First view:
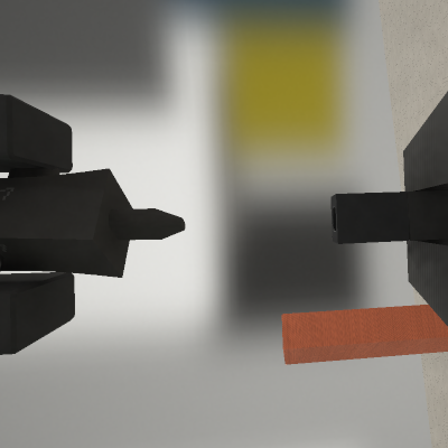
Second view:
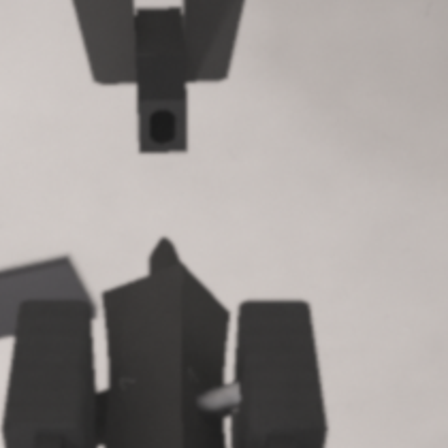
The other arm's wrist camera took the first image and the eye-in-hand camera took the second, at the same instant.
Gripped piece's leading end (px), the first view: (183, 224)
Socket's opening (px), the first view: (334, 219)
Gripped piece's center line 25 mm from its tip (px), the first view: (12, 225)
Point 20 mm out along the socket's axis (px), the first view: (205, 224)
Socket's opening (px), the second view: (162, 127)
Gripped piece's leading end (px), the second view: (166, 242)
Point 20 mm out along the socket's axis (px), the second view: (166, 223)
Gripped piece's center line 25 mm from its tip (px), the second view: (166, 404)
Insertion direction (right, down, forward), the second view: [-0.03, -0.71, 0.70]
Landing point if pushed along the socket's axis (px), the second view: (161, 128)
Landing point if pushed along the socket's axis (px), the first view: (333, 218)
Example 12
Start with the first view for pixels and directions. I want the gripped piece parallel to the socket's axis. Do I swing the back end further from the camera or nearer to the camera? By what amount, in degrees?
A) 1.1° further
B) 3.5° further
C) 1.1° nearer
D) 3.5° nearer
D
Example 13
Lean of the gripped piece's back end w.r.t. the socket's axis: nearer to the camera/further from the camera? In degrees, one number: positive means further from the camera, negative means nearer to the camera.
3.5
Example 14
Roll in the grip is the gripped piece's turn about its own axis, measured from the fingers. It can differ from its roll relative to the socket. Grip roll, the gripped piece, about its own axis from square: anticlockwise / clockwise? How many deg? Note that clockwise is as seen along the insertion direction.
Anticlockwise, 31.1°
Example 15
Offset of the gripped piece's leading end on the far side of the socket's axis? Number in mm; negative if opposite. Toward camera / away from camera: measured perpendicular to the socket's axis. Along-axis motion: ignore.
0
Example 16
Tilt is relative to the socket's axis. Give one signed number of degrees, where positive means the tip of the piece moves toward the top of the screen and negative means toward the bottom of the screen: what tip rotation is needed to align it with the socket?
1.8
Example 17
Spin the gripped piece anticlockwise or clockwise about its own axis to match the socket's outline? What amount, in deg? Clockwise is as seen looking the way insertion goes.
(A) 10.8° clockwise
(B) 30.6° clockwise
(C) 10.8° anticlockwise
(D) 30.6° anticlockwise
B
